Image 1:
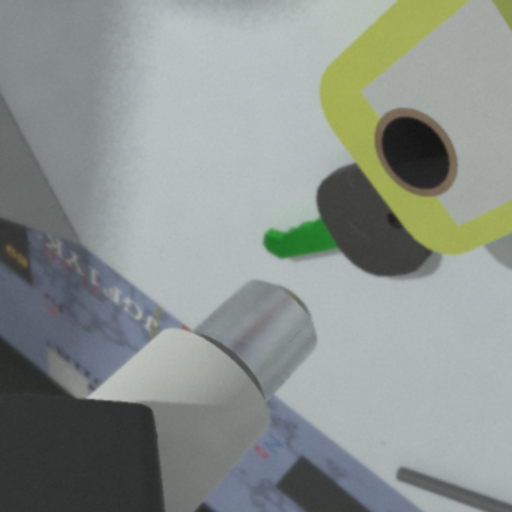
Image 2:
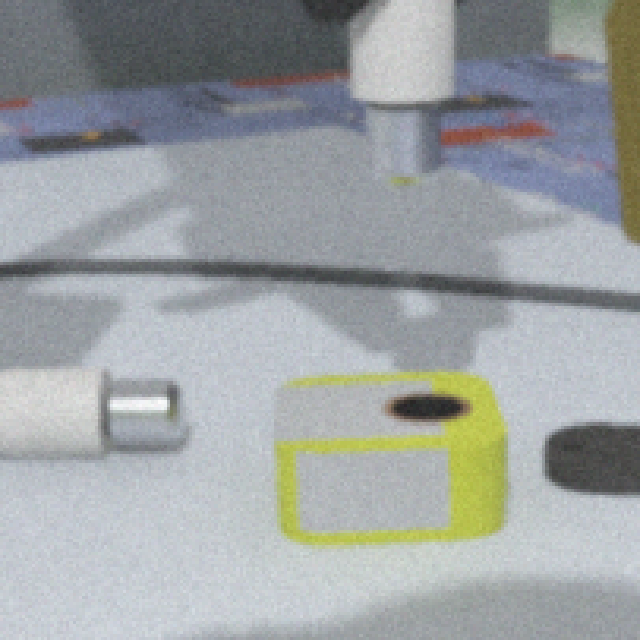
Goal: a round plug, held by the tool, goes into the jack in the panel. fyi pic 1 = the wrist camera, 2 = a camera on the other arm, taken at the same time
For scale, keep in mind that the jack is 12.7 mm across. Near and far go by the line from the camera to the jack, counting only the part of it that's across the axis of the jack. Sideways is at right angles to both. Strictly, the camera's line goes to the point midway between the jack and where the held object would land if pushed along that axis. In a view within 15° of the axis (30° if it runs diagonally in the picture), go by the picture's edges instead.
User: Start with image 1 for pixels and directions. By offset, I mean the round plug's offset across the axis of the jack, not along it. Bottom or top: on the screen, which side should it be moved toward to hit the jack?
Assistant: top

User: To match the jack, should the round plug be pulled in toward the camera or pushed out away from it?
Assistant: Pushed out

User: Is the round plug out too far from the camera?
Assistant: No
